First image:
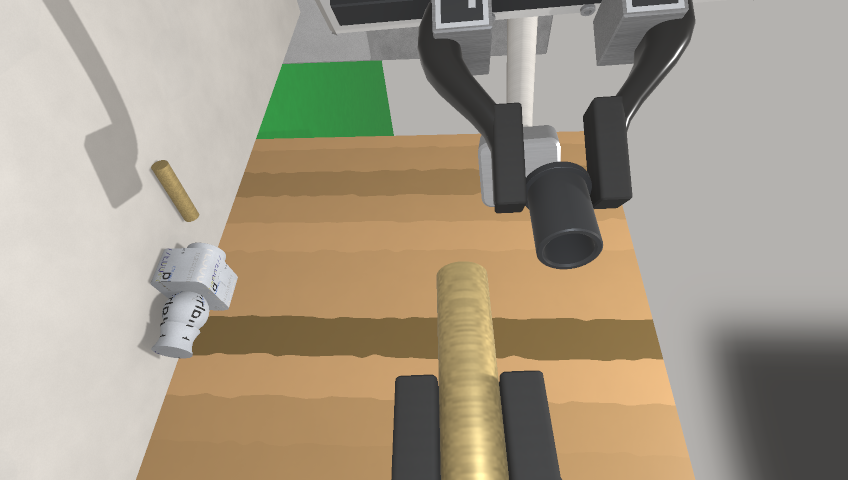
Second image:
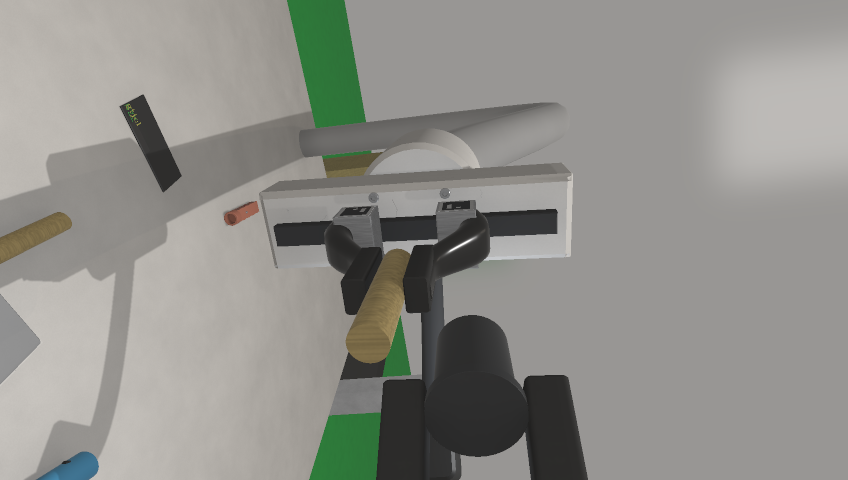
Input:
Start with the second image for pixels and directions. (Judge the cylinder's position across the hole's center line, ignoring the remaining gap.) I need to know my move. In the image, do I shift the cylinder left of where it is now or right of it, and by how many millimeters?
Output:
Right of it, 26.8 mm
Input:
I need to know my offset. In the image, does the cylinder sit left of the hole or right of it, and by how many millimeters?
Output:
Left of it, 26.8 mm
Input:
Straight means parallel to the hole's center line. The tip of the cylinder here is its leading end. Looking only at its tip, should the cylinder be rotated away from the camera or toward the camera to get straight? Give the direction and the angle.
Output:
Toward the camera, 2°
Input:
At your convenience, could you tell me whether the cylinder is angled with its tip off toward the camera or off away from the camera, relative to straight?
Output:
Away
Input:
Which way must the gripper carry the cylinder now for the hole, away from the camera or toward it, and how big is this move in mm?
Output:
Toward the camera, 11.5 mm.
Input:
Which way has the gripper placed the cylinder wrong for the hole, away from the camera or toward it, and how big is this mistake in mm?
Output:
Away from the camera, 11.5 mm.
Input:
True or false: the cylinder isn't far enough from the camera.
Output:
False
